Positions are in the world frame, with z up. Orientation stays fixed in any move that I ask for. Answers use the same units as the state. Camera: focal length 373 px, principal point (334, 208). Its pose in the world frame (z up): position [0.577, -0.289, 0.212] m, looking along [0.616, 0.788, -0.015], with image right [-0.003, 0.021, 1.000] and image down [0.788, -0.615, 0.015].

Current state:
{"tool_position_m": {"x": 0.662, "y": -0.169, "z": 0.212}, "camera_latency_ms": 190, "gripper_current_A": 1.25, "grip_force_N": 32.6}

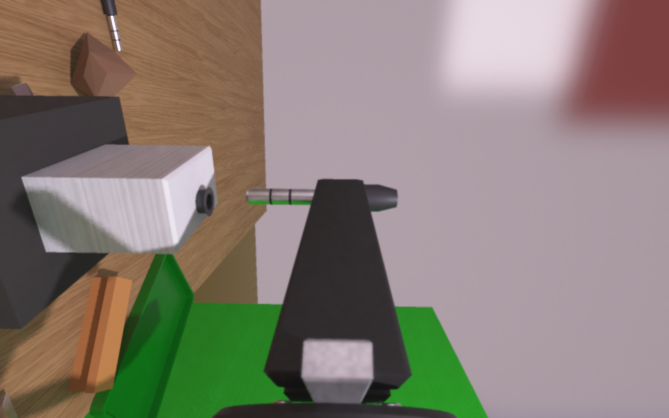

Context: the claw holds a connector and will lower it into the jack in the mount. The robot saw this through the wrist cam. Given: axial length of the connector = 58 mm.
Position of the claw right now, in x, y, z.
{"x": 0.662, "y": -0.169, "z": 0.212}
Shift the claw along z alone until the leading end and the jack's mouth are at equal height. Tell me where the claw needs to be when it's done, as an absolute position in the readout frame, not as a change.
{"x": 0.662, "y": -0.169, "z": 0.198}
